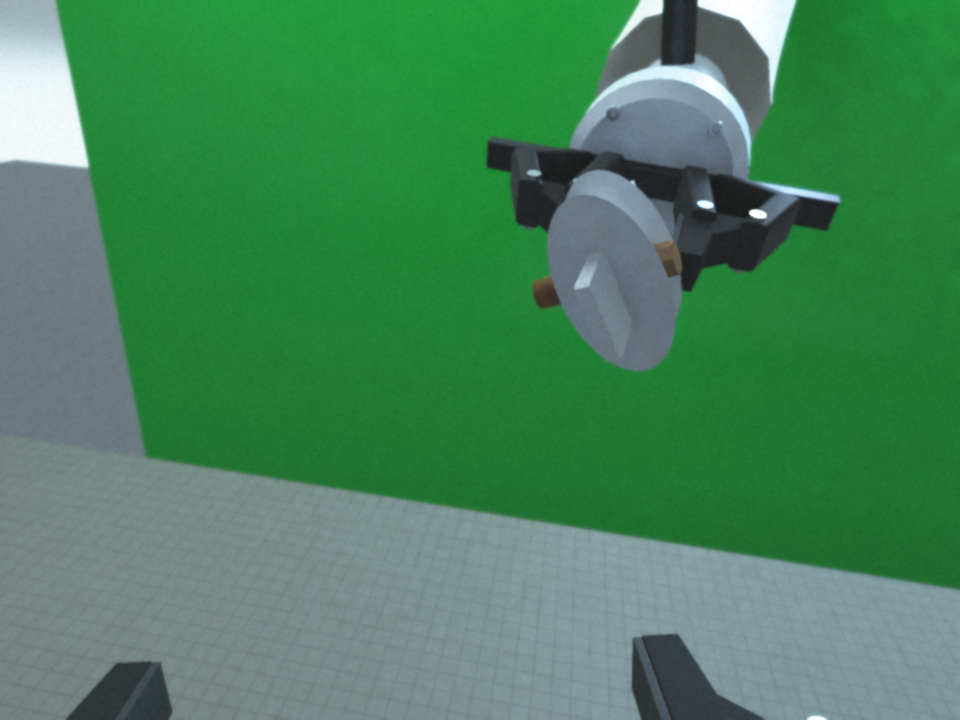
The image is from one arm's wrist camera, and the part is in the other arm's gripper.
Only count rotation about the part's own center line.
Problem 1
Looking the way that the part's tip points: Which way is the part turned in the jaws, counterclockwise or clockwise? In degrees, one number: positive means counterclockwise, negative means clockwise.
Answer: -30

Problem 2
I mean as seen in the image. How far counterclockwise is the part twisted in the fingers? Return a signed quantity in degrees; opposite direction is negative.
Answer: 30

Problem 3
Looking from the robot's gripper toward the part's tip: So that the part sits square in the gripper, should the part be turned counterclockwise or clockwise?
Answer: counterclockwise

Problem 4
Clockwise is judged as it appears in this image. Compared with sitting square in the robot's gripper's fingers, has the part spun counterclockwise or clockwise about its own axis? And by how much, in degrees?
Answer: counterclockwise, 30 degrees
